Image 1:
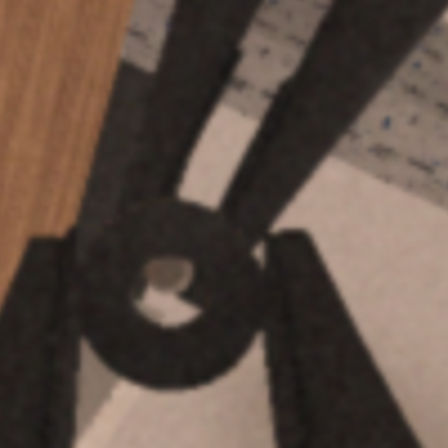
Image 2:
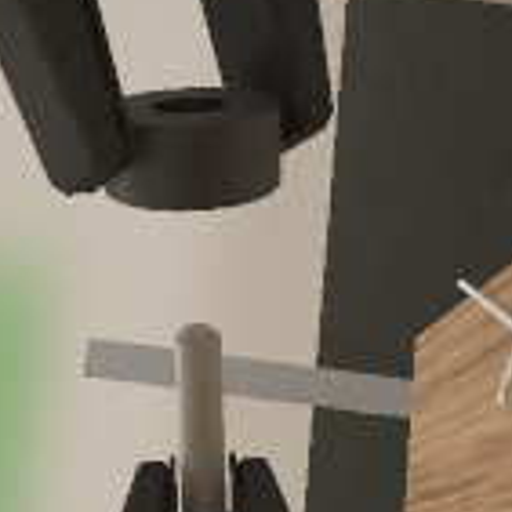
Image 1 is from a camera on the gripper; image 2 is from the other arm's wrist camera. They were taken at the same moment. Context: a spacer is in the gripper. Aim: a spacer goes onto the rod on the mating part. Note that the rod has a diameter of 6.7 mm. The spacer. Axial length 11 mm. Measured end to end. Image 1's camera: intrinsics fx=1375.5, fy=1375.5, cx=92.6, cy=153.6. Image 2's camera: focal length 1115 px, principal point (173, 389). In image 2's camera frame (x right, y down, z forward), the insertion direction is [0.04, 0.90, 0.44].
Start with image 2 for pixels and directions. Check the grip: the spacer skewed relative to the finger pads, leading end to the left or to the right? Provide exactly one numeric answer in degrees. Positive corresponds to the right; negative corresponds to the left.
0
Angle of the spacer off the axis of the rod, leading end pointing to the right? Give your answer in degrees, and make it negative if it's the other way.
0
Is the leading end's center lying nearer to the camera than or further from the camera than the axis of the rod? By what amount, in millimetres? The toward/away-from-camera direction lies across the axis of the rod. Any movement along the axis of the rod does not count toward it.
0 mm
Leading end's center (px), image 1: (169, 287)
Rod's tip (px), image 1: (169, 272)
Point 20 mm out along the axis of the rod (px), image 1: (169, 288)
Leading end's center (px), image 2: (192, 186)
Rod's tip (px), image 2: (197, 328)
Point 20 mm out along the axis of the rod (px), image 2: (192, 188)
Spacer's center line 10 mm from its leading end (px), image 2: (189, 109)
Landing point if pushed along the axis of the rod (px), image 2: (197, 329)
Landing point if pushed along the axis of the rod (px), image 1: (169, 271)
